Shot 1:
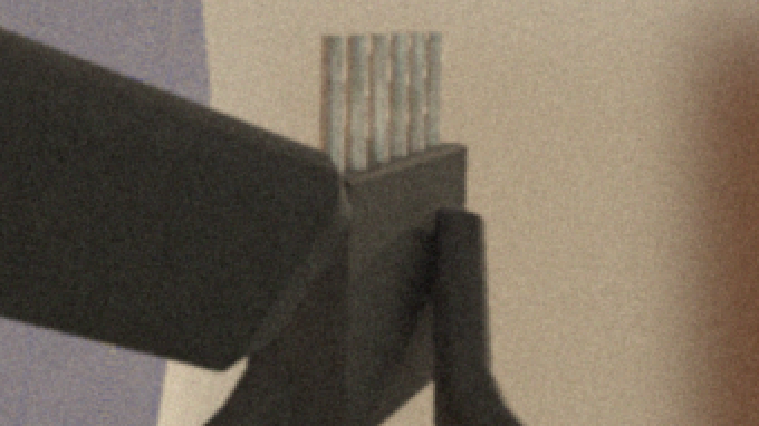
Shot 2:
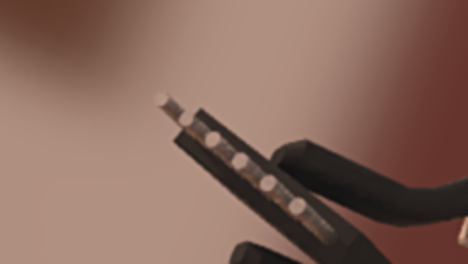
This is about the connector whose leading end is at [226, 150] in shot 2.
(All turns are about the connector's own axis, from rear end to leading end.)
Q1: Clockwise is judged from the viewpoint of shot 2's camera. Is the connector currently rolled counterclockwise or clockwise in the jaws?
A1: clockwise
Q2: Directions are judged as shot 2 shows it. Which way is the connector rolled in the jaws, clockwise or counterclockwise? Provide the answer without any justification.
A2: clockwise
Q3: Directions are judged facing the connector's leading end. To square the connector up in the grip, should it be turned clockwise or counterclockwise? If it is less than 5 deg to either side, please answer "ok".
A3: counterclockwise
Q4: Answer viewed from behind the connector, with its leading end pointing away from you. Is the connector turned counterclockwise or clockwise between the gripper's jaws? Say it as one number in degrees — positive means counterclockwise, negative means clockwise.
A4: 20.8
